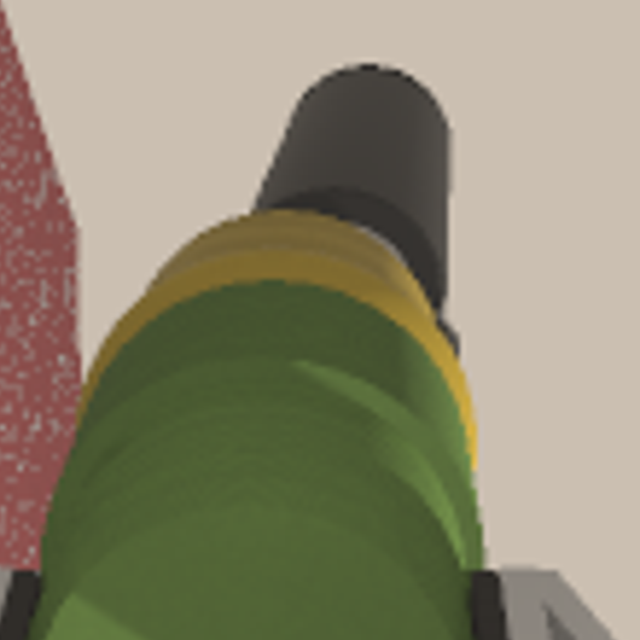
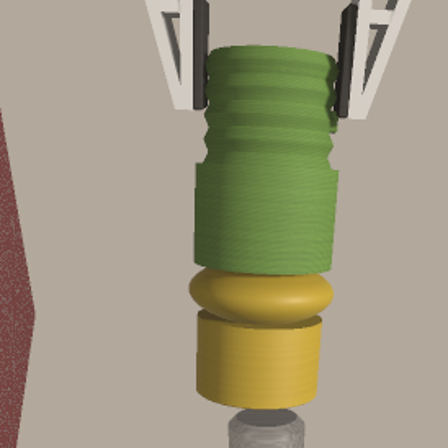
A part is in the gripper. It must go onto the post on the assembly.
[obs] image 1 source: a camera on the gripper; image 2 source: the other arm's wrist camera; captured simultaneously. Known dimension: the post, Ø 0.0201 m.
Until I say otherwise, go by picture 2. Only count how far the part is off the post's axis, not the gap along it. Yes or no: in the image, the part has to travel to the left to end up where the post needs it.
No
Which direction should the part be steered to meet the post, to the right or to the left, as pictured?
It should be steered to the right.
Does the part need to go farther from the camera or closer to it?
Closer to the camera, by 4.4 mm.
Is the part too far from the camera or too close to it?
Too far from the camera, by 4.4 mm.
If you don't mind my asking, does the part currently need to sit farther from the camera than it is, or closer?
closer
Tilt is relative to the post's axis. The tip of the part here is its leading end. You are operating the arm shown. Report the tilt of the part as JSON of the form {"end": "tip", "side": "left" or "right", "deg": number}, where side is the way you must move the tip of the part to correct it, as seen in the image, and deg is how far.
{"end": "tip", "side": "right", "deg": 3}
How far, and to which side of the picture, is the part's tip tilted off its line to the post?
3° to the left
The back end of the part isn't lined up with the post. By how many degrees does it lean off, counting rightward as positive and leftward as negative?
+3°
